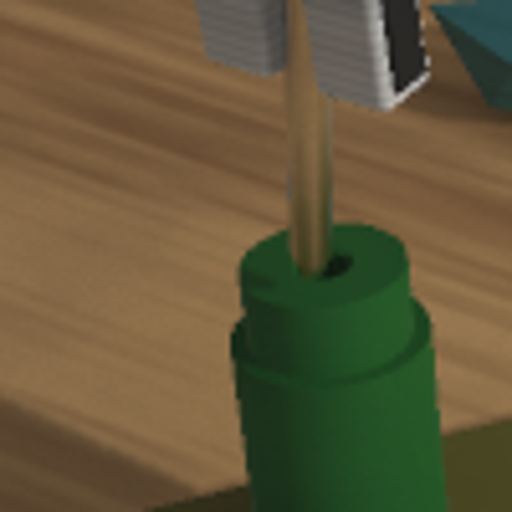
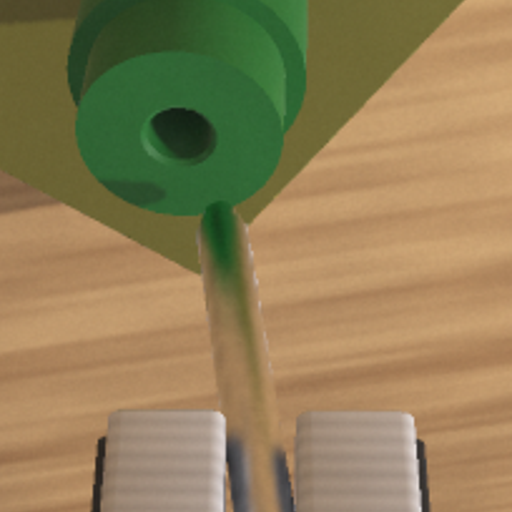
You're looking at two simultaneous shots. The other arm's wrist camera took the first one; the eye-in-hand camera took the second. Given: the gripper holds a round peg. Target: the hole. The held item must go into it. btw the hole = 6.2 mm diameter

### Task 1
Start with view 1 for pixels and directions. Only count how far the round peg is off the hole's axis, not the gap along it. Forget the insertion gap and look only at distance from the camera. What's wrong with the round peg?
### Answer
Too close to the camera.
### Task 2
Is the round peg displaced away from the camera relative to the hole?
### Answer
No
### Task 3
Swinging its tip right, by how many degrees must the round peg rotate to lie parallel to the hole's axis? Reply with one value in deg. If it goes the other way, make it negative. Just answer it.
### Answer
4
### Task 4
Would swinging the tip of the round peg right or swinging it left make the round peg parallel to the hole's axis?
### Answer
Right
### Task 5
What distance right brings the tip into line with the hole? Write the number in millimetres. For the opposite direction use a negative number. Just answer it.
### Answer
1.3
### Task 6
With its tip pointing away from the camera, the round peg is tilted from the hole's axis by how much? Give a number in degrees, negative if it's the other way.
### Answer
9
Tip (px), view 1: (312, 270)
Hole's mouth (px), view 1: (322, 263)
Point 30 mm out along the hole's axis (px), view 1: (295, 20)
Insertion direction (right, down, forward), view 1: [0.08, 0.86, 0.50]
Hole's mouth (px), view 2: (179, 137)
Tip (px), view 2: (219, 211)
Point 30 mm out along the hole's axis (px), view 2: (149, 376)
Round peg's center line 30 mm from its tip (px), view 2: (258, 476)
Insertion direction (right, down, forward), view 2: [0.05, -0.65, 0.76]
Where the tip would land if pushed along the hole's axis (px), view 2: (221, 188)
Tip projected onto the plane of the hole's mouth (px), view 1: (315, 296)
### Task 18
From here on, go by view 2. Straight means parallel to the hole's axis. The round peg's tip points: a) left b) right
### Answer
a
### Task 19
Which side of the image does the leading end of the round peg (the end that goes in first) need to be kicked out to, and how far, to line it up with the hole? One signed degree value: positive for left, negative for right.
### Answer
-10°
